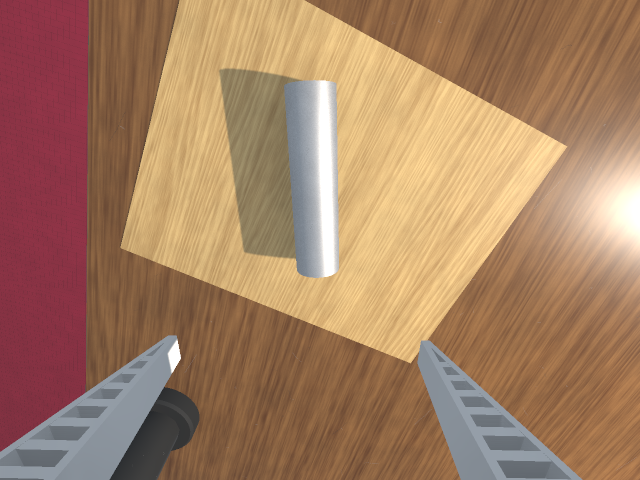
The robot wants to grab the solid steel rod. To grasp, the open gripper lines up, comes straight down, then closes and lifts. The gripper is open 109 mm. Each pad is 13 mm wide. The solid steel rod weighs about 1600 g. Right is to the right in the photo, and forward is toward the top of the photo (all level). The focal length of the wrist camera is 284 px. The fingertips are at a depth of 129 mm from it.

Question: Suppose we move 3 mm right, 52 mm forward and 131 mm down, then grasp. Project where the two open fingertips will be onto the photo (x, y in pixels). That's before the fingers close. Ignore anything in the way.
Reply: (247, 186) and (379, 188)

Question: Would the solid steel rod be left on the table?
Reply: Yes

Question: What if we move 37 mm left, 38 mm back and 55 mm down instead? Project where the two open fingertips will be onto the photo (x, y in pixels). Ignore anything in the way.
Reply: (173, 336) and (332, 339)

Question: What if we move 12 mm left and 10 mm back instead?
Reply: (155, 363) and (389, 368)
